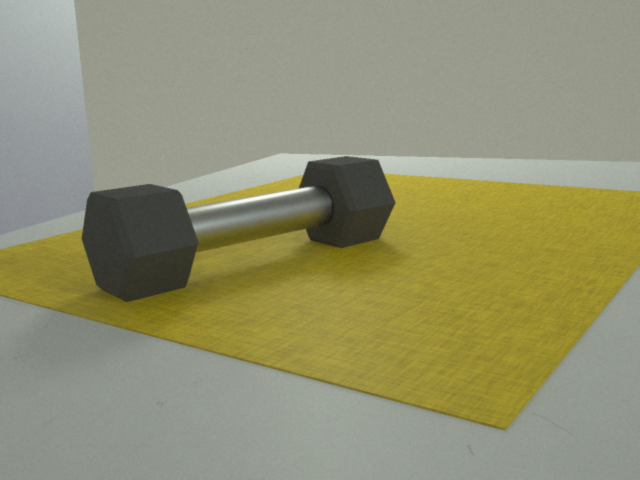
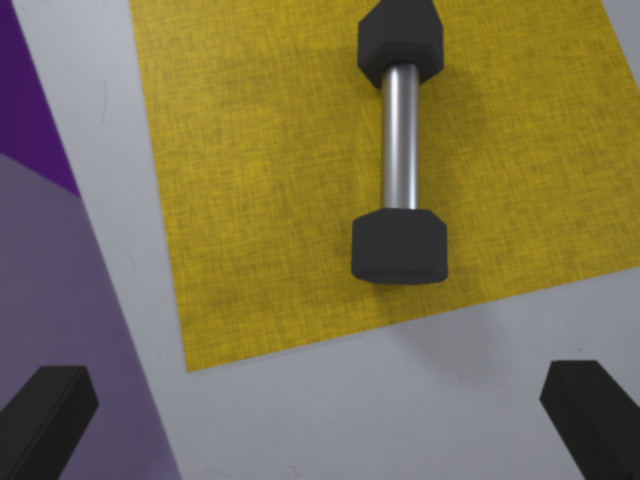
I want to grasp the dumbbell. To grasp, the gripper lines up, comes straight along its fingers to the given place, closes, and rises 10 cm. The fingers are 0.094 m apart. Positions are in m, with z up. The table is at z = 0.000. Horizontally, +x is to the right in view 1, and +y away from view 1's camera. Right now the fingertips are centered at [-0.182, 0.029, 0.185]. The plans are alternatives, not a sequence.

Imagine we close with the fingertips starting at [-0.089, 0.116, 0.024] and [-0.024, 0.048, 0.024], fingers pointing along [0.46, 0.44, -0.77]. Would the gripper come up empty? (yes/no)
no

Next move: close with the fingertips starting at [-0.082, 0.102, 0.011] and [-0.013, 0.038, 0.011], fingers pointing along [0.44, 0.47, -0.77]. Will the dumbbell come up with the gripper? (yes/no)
yes

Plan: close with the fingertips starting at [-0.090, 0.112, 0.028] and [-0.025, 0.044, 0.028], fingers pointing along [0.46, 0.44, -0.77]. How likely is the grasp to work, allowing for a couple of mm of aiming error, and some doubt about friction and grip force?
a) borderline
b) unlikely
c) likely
a

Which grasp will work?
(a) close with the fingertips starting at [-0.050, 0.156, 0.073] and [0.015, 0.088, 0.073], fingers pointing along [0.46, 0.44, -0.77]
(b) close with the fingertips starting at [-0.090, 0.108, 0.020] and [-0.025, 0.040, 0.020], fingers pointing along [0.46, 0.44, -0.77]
(b)

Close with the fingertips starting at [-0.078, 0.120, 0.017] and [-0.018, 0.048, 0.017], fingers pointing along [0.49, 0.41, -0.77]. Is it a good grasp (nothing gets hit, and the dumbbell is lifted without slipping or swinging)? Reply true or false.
true
